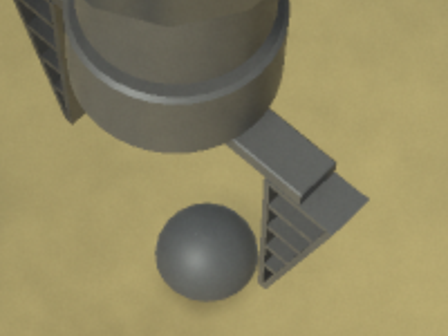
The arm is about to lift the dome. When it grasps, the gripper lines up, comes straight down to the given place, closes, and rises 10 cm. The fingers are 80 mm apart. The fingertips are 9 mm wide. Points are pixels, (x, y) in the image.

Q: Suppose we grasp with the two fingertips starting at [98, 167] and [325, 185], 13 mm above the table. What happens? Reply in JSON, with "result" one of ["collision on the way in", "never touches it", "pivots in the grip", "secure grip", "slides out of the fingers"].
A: {"result": "never touches it"}
